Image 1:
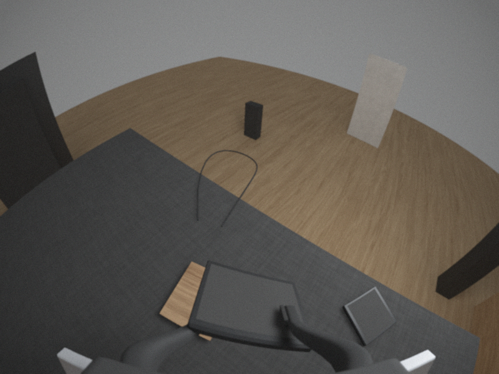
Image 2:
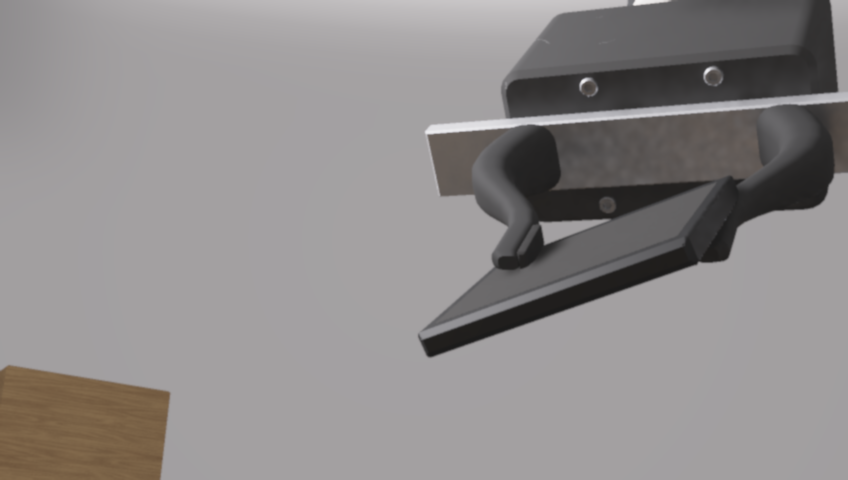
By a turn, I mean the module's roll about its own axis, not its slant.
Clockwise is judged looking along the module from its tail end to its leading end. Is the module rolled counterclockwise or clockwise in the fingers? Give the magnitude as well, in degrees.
Clockwise, 17.6°
